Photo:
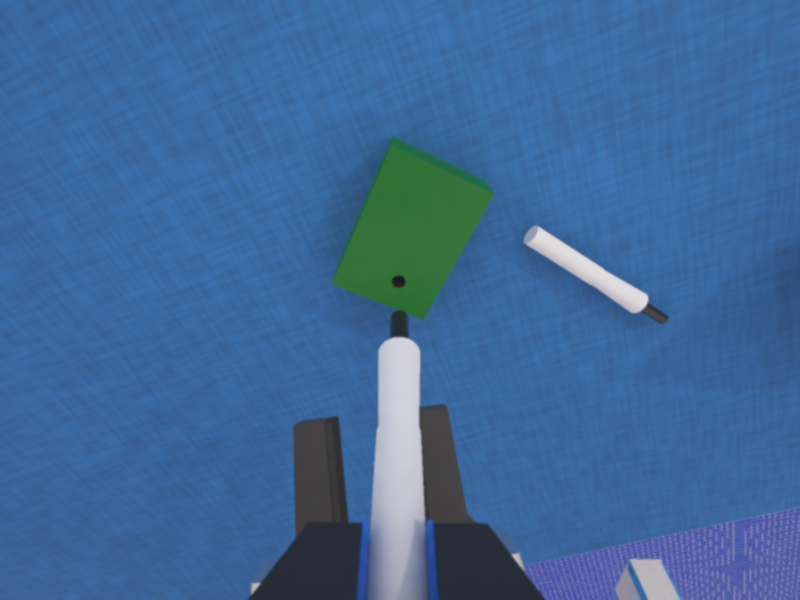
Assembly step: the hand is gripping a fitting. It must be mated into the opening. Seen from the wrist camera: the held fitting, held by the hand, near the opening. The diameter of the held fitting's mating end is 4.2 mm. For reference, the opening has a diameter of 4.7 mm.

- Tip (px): [399, 317]
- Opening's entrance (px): [398, 281]
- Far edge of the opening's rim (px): [398, 287]
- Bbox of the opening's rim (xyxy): [391, 275, 405, 287]
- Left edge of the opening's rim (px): [391, 281]
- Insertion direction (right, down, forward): [-0.01, -0.49, 0.87]
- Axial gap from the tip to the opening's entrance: 0.047 m
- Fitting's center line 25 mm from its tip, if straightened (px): [400, 386]
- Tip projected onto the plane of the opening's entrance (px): [398, 242]

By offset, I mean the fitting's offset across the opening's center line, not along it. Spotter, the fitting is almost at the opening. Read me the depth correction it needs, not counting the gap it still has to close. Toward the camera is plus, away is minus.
-15 mm

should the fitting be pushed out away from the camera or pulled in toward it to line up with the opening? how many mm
pushed out away from the camera, 15 mm

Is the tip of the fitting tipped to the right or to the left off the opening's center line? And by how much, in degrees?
1 deg right

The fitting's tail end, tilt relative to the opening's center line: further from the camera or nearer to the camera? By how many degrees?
1 deg further
